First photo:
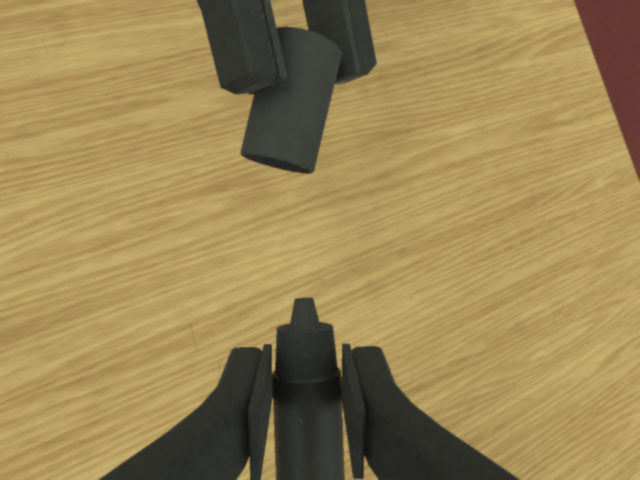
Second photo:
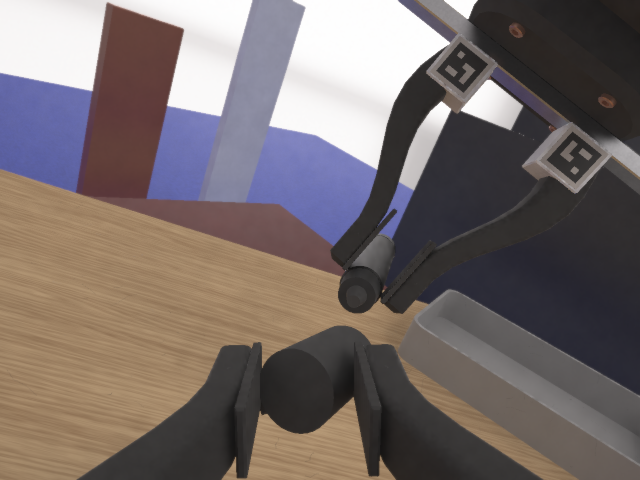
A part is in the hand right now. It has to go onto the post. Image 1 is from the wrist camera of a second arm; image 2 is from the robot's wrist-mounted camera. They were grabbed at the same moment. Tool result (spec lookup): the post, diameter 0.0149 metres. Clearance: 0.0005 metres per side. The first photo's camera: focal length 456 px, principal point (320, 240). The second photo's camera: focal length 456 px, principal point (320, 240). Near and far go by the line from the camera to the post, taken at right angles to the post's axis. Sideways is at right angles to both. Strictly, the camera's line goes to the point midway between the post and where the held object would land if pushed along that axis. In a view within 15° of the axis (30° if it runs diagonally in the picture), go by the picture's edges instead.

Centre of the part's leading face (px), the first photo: (277, 164)
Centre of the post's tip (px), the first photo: (303, 298)
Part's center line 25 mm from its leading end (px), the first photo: (300, 62)
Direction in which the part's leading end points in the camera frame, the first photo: [-0.23, 0.97, 0.01]
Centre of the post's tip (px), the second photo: (353, 301)
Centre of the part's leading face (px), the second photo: (344, 358)
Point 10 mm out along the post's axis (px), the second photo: (348, 311)
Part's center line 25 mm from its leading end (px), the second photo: (303, 385)
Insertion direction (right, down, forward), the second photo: [0.23, -0.19, 0.96]
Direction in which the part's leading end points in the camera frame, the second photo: [0.41, 0.00, 0.91]
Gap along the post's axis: 32.2 mm
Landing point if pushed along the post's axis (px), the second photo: (360, 316)
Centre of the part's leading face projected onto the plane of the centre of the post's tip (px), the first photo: (281, 298)

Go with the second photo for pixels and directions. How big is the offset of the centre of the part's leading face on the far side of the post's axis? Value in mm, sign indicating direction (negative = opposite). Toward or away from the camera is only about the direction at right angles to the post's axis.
3.9

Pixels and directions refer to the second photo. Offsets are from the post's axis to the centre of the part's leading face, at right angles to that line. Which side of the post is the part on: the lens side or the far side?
the far side

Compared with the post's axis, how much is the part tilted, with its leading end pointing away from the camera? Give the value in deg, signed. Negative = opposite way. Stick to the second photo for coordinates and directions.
5.2

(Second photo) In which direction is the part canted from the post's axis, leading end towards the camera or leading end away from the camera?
Away

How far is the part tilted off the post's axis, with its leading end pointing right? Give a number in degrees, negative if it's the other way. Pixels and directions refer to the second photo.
14.4

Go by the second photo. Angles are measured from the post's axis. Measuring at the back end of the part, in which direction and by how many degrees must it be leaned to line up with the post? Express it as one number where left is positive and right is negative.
-14.4°
